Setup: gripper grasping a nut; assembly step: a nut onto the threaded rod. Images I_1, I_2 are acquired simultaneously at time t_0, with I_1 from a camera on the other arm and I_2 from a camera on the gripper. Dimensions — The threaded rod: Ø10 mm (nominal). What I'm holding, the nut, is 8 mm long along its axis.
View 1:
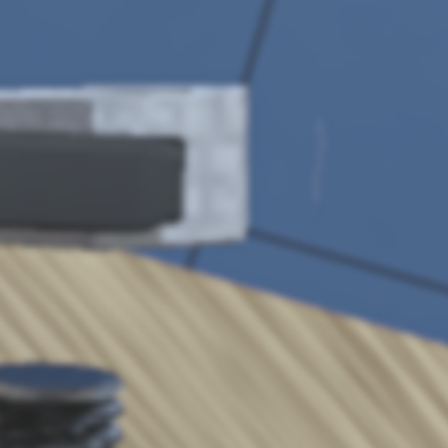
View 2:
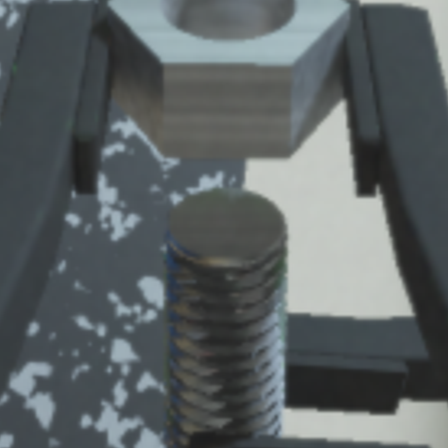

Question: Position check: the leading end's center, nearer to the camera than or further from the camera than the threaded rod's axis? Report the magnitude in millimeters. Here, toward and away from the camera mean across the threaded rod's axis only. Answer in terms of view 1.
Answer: nearer, 0.4 mm
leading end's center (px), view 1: [110, 234]
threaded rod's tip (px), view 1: [45, 374]
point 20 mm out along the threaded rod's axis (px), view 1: [54, 43]
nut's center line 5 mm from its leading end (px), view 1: [109, 151]
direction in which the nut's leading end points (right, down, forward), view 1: [0.02, 0.99, 0.13]
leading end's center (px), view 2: [227, 98]
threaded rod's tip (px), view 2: [226, 221]
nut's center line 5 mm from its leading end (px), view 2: [228, 43]
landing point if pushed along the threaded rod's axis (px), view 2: [226, 193]
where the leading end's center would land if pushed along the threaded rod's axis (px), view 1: [106, 377]
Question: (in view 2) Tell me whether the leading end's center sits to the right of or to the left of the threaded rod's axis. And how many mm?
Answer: 0.0 mm
